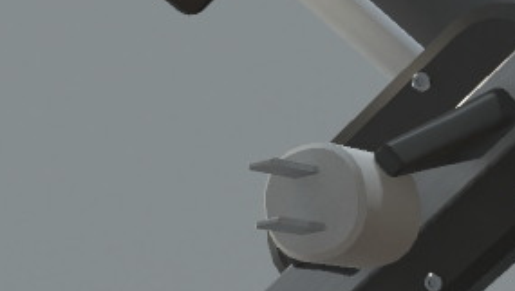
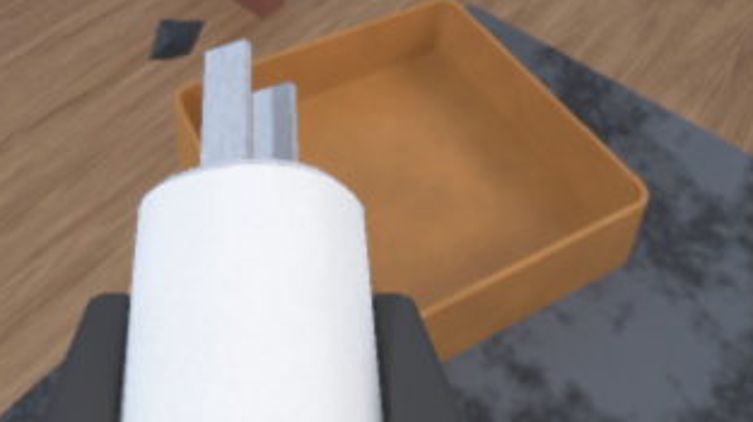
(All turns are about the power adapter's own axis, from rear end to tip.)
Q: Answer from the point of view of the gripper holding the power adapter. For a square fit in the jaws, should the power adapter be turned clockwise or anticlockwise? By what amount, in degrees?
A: 30° clockwise
